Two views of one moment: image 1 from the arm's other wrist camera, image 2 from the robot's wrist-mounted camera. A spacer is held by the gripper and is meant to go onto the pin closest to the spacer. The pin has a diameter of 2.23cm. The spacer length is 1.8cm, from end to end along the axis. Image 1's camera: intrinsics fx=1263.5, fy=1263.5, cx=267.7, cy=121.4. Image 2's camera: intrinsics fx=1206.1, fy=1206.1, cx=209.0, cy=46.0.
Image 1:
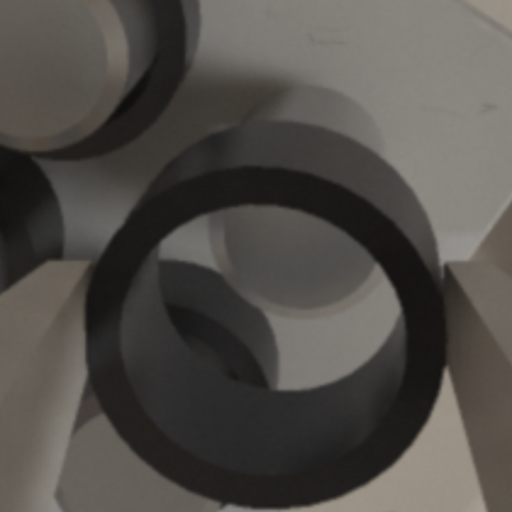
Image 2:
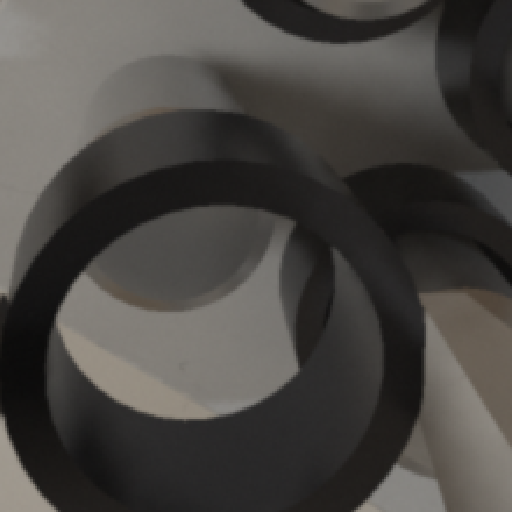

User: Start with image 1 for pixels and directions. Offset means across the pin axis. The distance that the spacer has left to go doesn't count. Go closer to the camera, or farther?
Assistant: Farther.

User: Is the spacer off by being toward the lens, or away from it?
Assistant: Toward the lens, 0.9 mm.

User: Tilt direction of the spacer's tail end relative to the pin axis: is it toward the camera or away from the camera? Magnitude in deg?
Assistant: Away, 1°

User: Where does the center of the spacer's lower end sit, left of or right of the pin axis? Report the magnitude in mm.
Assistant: Left, 2.0 mm

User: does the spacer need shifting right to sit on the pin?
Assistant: yes

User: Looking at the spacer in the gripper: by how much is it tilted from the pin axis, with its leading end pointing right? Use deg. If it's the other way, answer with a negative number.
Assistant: 3

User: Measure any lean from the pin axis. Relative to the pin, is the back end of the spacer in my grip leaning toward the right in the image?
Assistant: No
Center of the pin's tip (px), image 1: (303, 234)
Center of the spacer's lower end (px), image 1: (280, 274)
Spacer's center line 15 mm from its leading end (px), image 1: (265, 331)
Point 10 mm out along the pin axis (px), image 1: (301, 262)
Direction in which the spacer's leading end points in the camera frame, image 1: [0.10, -0.22, 0.97]
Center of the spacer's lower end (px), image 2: (195, 285)
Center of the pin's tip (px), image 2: (170, 216)
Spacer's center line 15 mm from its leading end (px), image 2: (213, 354)
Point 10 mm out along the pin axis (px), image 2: (172, 249)
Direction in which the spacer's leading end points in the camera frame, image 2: [-0.10, -0.16, 0.98]
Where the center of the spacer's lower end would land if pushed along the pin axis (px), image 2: (189, 226)
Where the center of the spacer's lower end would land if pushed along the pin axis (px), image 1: (286, 225)
